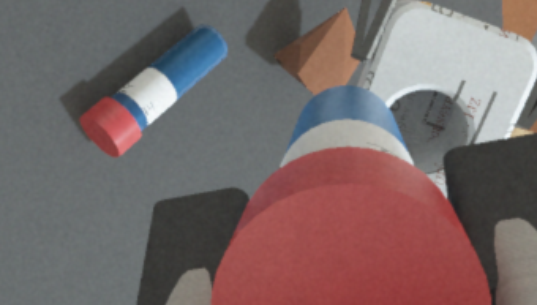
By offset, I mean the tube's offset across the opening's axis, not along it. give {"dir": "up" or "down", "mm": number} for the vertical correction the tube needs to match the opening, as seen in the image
{"dir": "down", "mm": 4.1}

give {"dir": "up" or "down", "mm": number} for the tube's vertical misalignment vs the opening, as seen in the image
{"dir": "up", "mm": 4.1}

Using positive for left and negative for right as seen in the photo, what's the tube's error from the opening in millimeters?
+14.9 mm

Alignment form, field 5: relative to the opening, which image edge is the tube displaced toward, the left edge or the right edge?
Left edge

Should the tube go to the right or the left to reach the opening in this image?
The right

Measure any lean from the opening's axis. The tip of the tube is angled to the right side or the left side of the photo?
It is angled to the left side.

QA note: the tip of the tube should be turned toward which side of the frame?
Right
